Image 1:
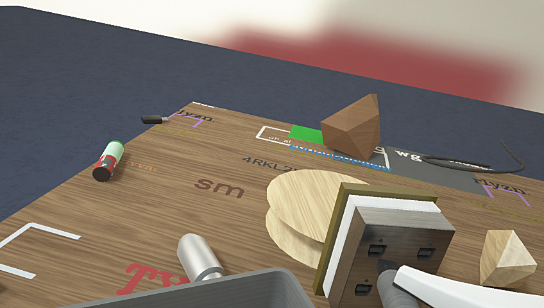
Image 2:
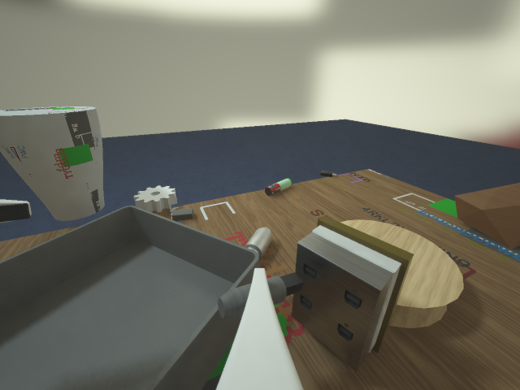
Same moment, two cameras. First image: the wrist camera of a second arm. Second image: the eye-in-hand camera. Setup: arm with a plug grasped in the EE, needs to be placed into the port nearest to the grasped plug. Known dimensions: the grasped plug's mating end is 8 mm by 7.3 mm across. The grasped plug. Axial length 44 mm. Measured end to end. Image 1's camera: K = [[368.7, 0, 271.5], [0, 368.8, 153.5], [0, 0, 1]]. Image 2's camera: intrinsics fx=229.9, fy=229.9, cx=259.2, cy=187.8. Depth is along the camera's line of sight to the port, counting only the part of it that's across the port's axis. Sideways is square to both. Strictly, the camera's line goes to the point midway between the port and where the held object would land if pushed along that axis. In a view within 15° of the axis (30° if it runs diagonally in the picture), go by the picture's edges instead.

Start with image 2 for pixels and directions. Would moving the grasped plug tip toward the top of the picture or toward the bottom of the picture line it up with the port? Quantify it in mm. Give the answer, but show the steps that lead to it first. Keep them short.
Tip at (298, 282), port at (309, 272)
Gap along the axis ≈ 10.5 mm
Pushed straight in, it lands at (309, 272)
Its miss has a component of 0.3 px toward the bottom of the picture
Scale that way ≈ 1.91 px/mm
Offset = 0.3 / 1.91 = 0.2 mm
Final answer: 0.2 mm up
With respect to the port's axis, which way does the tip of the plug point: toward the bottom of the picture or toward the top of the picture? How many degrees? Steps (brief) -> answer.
Tip at (298, 282)
30 mm back along its center line: (249, 298)
If it were straight, that would be at (257, 317)
The difference has a component of 19.9 px toward the top of the picture
At about 2.31 px/mm, that's 19.9 / 2.31 = 8.6 mm
Its tail end leans asin(8.6 / 30) = 17° that way, so its tip points toward the bottom of the picture
Final answer: 17° down
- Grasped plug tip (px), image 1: (385, 267)
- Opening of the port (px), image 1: (376, 251)
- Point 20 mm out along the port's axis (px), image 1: (393, 282)
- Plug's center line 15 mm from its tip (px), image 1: (392, 286)
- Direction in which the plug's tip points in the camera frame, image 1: [0.09, -0.23, 0.97]
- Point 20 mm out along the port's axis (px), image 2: (286, 292)
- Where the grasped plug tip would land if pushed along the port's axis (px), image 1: (376, 251)
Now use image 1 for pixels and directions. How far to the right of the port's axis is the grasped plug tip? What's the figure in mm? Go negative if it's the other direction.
0.0
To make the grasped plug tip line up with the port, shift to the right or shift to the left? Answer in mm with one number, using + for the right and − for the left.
0.0
